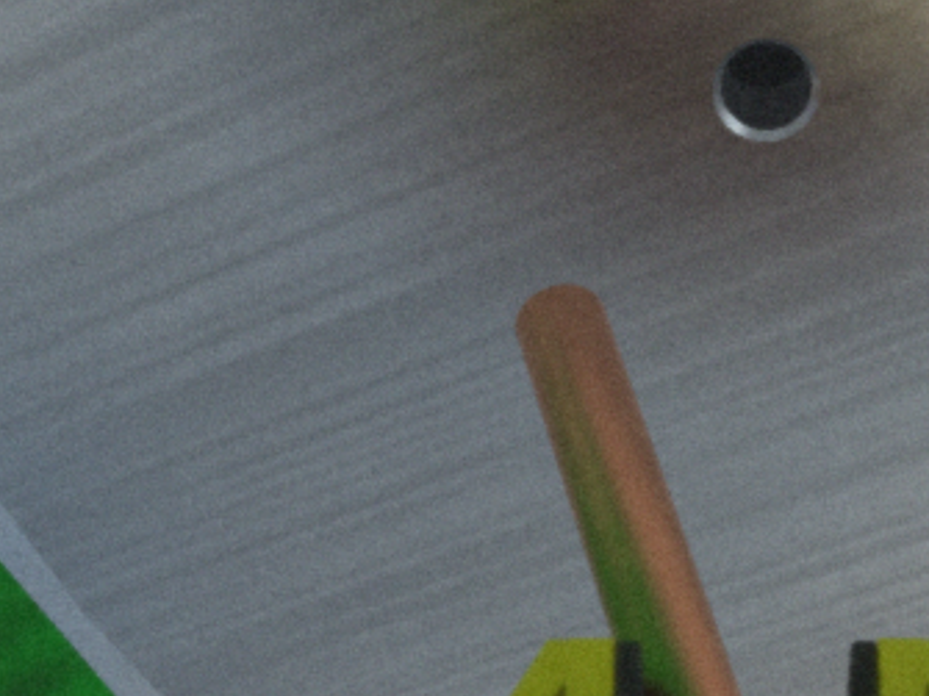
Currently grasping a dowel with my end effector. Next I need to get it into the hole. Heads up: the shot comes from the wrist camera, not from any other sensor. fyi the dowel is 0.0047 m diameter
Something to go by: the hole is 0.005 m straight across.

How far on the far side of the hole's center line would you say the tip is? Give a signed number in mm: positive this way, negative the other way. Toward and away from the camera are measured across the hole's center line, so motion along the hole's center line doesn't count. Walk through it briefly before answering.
Tip at (559, 317), hole at (766, 90)
Gap along the axis ≈ 17.3 mm
Pushed straight in, it lands at (577, 150)
Its miss has a component of 73.1 px away from the camera
Scale that way ≈ 17.09 px/mm
Offset = 73.1 / 17.09 = 4.3 mm
So: 4.3

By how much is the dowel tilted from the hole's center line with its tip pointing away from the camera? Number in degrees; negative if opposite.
-8

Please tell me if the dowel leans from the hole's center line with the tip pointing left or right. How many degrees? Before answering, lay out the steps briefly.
Tip at (559, 317)
20 mm back along its center line: (654, 603)
If it were straight, that would be at (531, 563)
The difference has a component of 123.8 px right
At about 22.49 px/mm, that's 123.8 / 22.49 = 5.5 mm
Its back end leans asin(5.5 / 20) = 16° that way, so its tip points left
So: left, 16°
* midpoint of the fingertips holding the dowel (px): (745, 677)
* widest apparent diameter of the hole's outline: 92 px
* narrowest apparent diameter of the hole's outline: 87 px
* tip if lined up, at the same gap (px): (768, 255)
